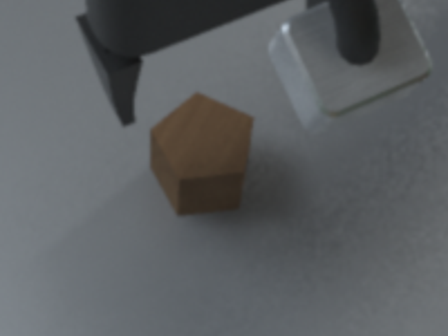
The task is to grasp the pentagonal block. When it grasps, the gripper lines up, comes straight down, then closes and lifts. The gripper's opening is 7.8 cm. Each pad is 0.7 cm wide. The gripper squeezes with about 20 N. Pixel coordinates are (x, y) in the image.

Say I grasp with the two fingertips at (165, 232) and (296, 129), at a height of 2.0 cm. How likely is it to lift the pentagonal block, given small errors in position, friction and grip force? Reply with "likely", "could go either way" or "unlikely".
unlikely
